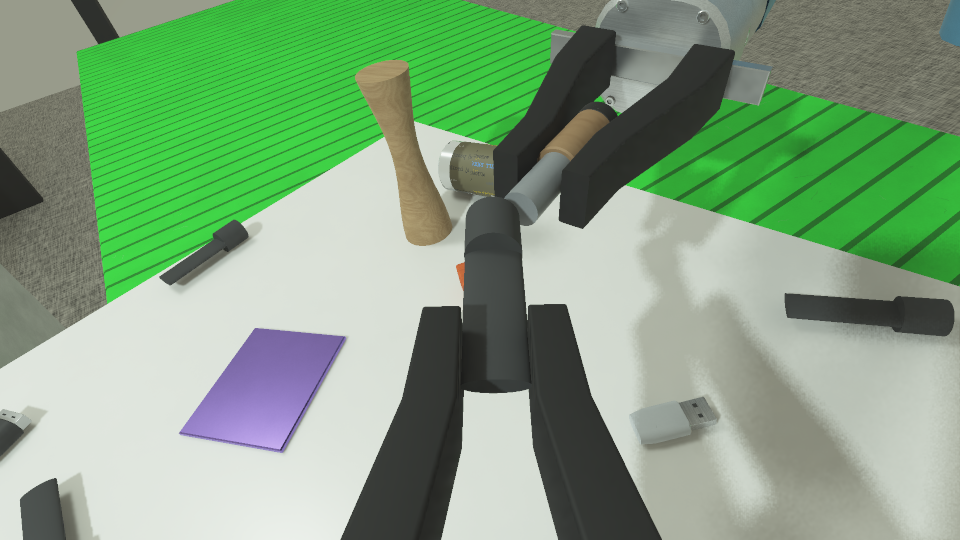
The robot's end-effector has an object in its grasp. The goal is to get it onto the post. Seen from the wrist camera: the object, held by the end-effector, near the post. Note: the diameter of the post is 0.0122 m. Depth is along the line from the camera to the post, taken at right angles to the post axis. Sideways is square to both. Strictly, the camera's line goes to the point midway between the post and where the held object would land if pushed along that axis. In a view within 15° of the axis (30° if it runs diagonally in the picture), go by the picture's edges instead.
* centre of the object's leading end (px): (492, 218)
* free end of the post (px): (520, 209)
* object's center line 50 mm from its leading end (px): (495, 340)
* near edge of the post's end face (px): (530, 199)
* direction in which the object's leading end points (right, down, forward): [0.01, -0.66, 0.75]
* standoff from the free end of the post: 6 mm
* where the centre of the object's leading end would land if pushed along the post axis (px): (502, 208)
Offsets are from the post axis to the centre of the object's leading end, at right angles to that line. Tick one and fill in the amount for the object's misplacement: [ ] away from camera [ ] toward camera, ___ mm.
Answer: Away from camera, 5 mm
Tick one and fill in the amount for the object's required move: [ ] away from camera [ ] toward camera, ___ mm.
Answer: Toward camera, 5 mm
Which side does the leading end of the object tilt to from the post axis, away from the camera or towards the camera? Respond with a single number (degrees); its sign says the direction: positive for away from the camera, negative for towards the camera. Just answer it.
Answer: +21
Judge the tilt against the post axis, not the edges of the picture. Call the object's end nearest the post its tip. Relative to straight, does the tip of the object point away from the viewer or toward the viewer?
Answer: away
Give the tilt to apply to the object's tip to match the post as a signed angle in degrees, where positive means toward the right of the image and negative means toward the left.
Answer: +25°
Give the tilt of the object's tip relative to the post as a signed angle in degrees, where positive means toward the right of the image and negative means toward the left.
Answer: -25°
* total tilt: 32°
